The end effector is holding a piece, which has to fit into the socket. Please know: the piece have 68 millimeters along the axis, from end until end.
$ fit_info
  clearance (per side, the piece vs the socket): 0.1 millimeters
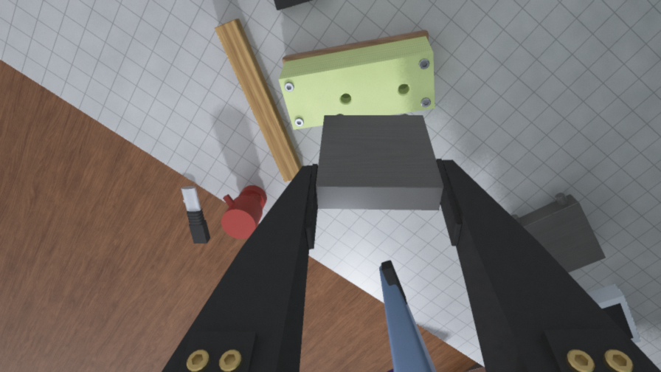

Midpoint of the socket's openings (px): (374, 94)
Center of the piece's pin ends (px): (372, 118)
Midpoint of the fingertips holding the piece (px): (376, 171)
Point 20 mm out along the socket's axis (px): (376, 109)
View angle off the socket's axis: 26 deg
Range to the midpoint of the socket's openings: 24.2 cm
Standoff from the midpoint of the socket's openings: 28.5 mm
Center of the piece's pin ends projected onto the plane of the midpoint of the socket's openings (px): (370, 95)
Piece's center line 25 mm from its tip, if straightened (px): (373, 142)
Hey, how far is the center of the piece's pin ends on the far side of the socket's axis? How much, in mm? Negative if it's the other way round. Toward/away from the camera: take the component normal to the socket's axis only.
0.5
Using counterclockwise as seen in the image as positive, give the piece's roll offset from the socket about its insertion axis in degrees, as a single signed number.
-10
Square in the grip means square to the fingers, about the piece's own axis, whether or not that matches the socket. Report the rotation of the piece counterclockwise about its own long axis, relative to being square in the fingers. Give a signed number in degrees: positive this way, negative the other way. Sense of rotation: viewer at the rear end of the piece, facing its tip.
-3
